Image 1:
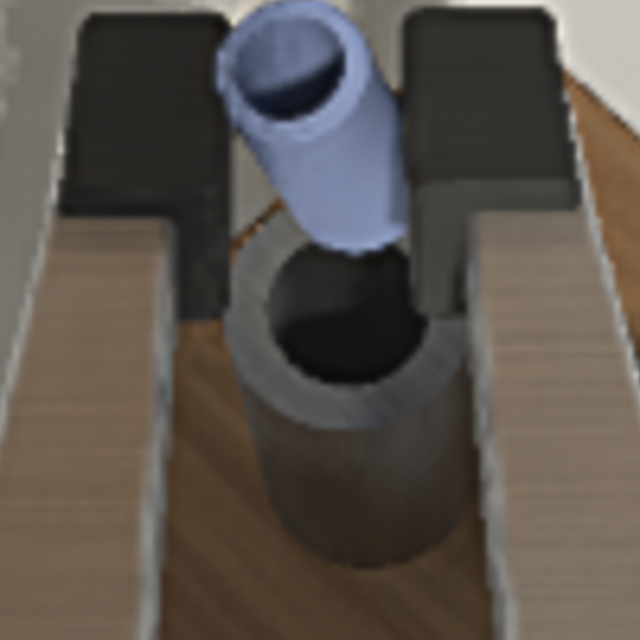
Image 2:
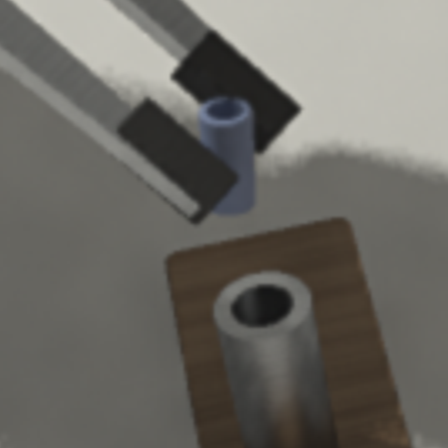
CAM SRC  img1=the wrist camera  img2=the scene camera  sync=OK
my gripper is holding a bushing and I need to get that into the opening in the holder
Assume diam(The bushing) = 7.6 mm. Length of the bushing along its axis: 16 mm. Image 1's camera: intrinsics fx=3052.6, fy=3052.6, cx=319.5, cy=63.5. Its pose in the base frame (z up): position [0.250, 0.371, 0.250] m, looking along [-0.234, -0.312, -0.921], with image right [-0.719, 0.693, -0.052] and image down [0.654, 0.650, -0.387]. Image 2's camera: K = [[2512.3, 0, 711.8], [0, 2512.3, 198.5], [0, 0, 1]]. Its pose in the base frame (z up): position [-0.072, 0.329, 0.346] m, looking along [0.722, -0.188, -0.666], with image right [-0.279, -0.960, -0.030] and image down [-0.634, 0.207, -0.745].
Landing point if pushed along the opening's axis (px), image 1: (374, 317)
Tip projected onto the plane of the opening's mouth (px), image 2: (253, 310)
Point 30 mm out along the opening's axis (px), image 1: (322, 120)
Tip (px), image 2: (230, 201)
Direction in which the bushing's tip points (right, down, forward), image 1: [0.22, 0.38, 0.90]
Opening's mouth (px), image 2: (262, 305)
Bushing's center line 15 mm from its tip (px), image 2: (225, 115)
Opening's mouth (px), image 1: (348, 308)
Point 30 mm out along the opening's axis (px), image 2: (231, 158)
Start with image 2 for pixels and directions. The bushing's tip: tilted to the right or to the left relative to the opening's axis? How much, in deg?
Left, 7 degrees
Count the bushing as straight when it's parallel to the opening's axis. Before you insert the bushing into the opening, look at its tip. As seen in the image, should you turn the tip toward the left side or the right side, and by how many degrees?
The right side, 7 degrees
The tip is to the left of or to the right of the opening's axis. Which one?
Left
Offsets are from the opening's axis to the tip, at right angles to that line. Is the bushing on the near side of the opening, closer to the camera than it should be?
Yes
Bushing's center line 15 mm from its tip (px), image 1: (293, 74)
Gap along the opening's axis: 22.5 mm
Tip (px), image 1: (359, 183)
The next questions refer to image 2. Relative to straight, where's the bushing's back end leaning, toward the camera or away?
It's leaning away from the camera.
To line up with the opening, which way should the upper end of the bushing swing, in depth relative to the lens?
Toward the lens
